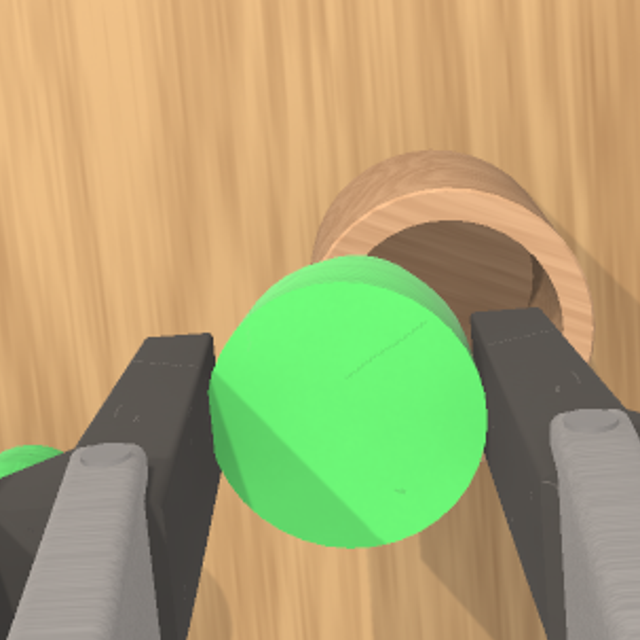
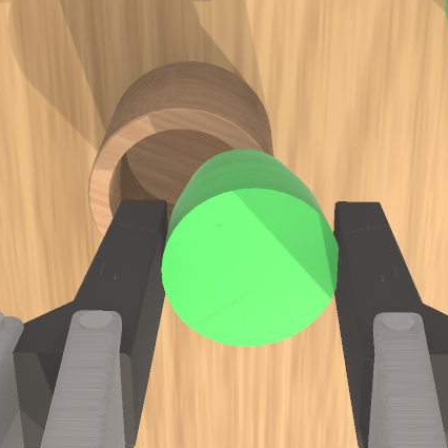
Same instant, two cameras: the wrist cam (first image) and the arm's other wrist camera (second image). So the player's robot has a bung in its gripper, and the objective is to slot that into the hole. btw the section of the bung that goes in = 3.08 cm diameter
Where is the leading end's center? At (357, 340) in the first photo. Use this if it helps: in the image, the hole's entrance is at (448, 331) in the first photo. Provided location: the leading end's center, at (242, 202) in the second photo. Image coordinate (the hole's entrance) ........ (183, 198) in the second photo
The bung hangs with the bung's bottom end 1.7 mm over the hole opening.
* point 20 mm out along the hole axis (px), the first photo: (460, 377)
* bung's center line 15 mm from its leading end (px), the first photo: (351, 375)
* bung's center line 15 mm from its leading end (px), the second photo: (246, 233)
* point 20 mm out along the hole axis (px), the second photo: (177, 241)
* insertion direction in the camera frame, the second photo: [-0.04, -0.39, 0.92]
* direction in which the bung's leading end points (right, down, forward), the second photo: [-0.09, -0.39, 0.92]
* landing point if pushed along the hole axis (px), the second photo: (242, 199)
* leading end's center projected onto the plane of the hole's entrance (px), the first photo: (357, 336)
